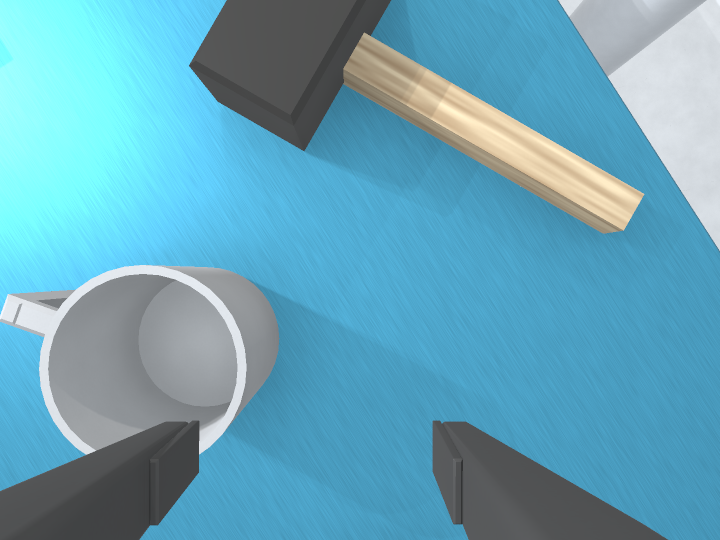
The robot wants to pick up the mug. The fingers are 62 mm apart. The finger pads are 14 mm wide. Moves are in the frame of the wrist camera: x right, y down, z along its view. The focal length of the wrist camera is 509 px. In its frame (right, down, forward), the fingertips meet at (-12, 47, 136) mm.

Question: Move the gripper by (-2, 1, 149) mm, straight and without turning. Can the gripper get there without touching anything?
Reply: No

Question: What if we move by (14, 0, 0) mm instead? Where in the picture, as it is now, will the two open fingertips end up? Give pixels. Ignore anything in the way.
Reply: (251, 446) and (483, 445)

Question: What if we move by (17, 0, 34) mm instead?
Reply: (281, 411) and (468, 411)

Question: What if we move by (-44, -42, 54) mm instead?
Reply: (126, 283) and (293, 283)

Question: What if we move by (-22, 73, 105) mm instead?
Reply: (223, 524) and (354, 524)

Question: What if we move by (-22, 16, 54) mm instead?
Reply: (186, 439) and (352, 439)

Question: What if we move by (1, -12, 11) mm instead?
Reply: (213, 391) and (429, 391)

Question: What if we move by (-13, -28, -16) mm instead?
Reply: (125, 348) and (388, 348)
